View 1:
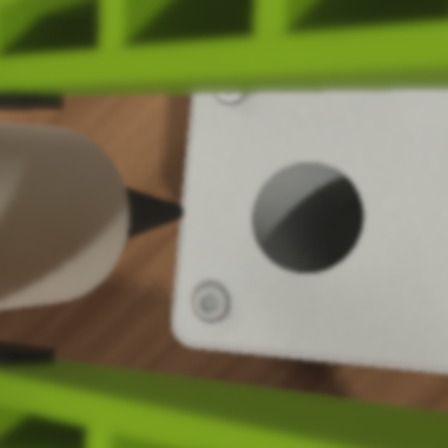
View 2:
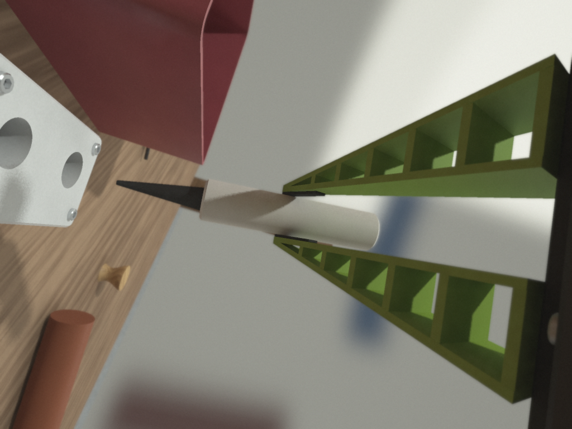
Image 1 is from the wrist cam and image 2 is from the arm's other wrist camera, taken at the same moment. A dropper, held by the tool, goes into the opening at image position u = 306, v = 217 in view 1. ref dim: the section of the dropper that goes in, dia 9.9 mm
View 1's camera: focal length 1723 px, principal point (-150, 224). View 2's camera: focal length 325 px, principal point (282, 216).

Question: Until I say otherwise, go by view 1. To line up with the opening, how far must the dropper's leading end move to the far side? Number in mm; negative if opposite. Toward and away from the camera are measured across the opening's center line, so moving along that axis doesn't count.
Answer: -11
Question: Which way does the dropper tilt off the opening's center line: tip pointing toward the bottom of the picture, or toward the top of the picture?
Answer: up
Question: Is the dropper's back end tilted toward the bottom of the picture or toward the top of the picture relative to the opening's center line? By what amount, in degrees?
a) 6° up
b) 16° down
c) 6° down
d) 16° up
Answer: c
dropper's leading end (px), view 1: (176, 212)
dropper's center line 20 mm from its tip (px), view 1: (106, 213)
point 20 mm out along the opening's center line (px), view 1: (255, 199)
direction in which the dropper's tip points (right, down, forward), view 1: [0.53, -0.01, 0.85]
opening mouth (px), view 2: (72, 170)
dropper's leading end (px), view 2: (116, 182)
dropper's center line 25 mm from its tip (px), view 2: (181, 195)
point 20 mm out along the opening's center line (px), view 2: (130, 187)
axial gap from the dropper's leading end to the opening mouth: 11 mm
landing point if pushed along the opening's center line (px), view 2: (87, 173)
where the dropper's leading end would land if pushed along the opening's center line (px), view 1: (208, 221)
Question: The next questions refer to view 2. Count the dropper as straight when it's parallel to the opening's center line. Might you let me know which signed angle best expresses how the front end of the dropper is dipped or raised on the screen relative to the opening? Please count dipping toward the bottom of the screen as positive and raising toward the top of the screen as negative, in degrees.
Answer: +6°
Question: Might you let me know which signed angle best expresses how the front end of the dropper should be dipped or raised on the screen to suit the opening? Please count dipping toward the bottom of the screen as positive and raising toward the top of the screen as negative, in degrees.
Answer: -6°
